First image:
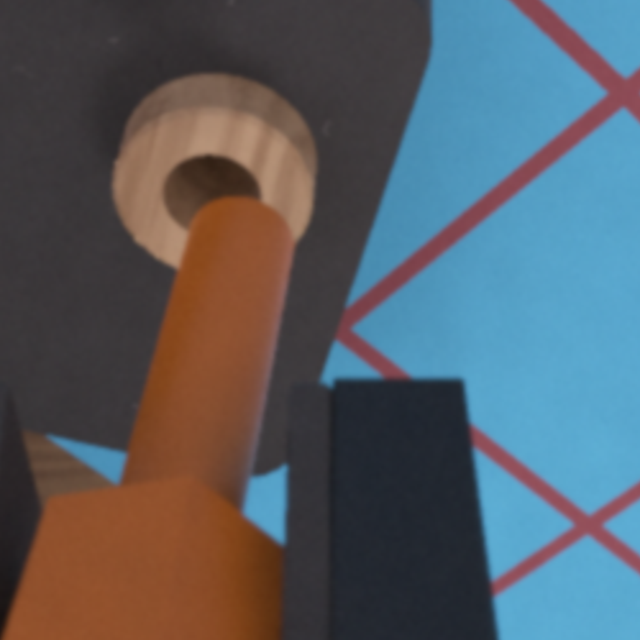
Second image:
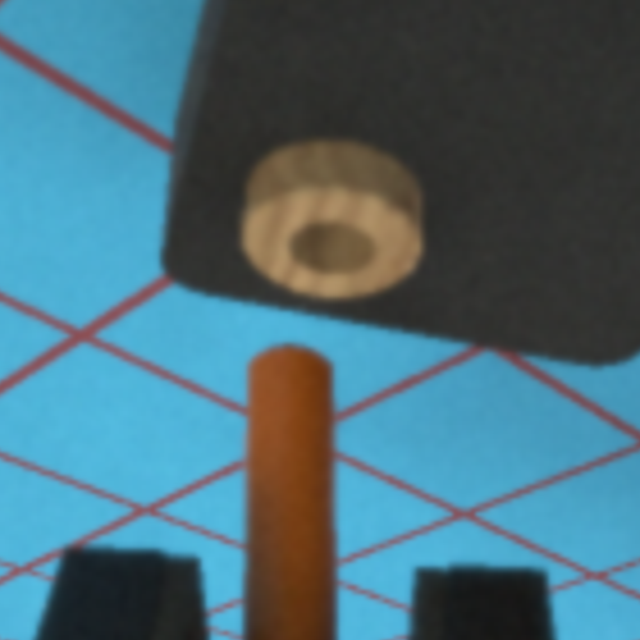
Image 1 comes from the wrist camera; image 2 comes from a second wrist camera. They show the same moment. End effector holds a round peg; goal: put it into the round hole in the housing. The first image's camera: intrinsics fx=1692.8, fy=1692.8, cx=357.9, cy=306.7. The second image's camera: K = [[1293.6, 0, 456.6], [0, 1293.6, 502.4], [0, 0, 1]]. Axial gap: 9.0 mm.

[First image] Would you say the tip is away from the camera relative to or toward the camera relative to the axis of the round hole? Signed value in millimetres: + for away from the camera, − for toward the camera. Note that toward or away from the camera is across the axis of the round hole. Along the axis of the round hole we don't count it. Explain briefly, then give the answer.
The first image: tip at (242, 234), round hole at (212, 197)
The second image: tip at (290, 362), round hole at (332, 249)
Let g be the gap along the axis, d the offset away from the first image's camera, and s the offset to the right in the first image
s ≈ 2.5 mm
In the first image it looks 2.1 mm out along the axis: 0.55 g + 0.83 d - 0.02 s = 2.1
In the second image it looks 9.1 mm out along the axis: 0.8 g - 0.59 d - 0.09 s = 9.1
Solving: g = 9.1 mm, d = -3.4 mm
=> -3.4
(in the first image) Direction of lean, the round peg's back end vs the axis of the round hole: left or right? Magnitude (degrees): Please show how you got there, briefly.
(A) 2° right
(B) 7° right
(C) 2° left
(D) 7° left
Tip at (242, 234)
30 mm back along its center line: (167, 559)
If it were straight, that would be at (192, 561)
The difference has a component of 24.8 px left
At about 19.42 px/mm, that's 24.8 / 19.42 = 1.3 mm
Its back end leans asin(1.3 / 30) = 2° that way, so its tip points right
=> C
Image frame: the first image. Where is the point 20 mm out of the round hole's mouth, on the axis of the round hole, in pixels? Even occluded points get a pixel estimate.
(179, 373)
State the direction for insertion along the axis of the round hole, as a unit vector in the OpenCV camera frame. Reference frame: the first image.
[0.03, -0.60, 0.80]
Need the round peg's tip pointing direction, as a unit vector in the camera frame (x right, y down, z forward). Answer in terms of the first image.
[0.08, -0.59, 0.80]
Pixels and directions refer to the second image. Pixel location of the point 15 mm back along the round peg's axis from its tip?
(290, 532)
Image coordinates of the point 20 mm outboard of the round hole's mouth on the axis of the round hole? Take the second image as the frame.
(324, 468)
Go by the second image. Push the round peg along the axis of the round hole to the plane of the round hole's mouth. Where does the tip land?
(295, 269)
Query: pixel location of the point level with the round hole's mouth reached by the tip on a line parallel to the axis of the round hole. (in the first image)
(253, 162)
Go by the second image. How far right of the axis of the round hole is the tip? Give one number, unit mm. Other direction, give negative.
-2.9
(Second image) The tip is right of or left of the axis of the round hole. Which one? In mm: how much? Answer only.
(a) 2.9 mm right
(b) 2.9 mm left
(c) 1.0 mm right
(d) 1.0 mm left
b
